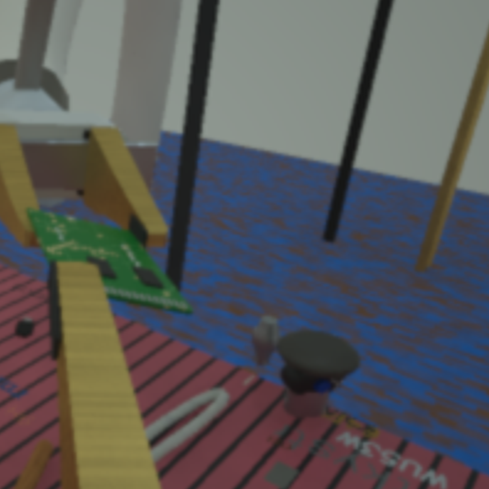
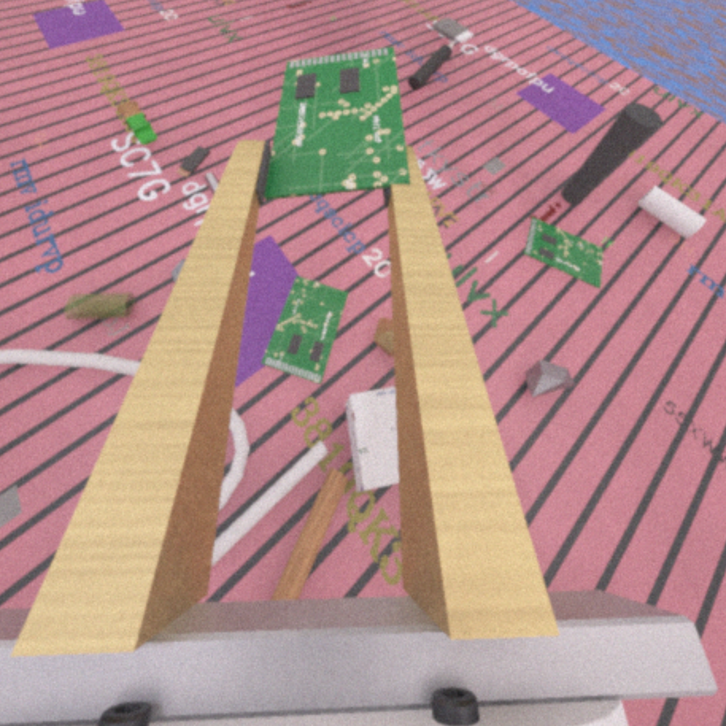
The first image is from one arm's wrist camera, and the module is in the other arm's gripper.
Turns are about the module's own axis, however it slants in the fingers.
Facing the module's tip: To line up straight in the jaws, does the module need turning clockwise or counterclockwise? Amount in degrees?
12° counterclockwise
